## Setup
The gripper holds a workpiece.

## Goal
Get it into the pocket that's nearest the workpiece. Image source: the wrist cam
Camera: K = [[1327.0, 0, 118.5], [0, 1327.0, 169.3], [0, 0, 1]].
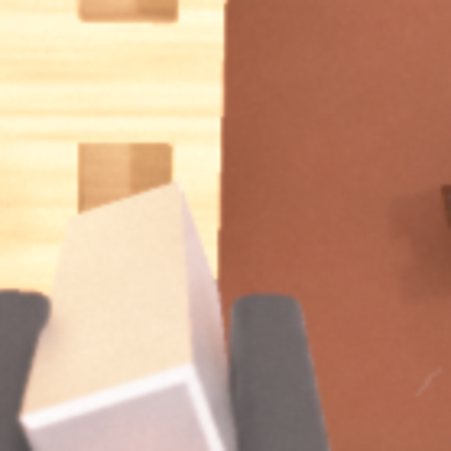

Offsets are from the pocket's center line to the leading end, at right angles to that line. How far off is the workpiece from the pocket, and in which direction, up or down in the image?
4 mm up
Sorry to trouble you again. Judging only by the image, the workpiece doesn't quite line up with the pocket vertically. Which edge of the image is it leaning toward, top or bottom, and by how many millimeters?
Top, 4 mm
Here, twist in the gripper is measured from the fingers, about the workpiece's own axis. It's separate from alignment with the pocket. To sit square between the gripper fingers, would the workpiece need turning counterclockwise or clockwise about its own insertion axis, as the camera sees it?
Clockwise
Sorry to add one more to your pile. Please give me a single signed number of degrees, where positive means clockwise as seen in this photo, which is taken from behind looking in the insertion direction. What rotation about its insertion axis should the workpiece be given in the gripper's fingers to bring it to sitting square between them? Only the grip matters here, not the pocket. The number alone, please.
19.9
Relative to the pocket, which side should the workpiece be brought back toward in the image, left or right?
Left
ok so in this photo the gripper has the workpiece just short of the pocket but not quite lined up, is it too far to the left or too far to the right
too far to the right
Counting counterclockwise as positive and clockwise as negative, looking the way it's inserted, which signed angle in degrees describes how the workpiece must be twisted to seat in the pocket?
-19.9°
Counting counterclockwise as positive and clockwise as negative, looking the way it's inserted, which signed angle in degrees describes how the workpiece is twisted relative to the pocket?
19.9°
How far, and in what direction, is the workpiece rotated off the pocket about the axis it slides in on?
19.9 degrees counterclockwise
